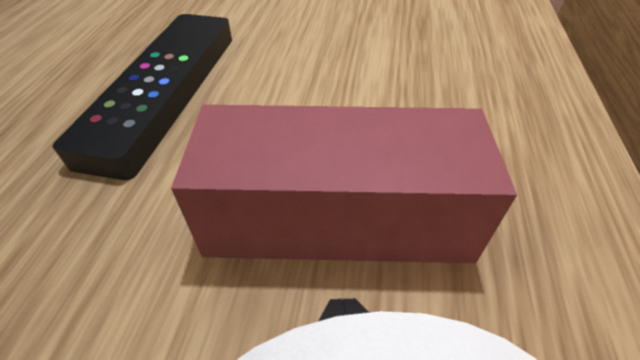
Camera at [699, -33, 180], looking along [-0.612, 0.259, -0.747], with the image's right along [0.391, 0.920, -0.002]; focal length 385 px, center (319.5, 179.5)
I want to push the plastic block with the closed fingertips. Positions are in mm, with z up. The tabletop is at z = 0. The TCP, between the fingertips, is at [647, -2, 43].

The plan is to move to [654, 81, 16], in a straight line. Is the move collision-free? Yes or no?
Yes

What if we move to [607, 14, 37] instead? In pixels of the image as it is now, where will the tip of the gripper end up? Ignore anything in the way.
[336, 218]

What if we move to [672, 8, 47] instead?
[403, 356]

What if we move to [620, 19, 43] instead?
[359, 229]

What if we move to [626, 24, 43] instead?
[377, 237]

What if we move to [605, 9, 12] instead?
[324, 248]
